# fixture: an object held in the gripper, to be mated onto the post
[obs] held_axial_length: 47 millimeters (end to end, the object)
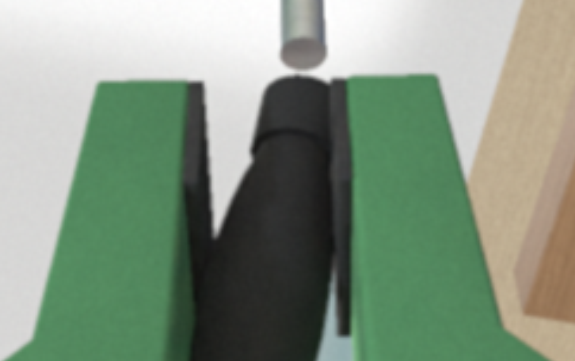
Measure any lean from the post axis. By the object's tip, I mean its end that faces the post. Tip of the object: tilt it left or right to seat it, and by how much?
Left by 9.8°
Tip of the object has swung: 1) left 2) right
2
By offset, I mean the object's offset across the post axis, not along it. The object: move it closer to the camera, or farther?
Closer
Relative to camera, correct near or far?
Near
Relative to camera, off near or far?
Far
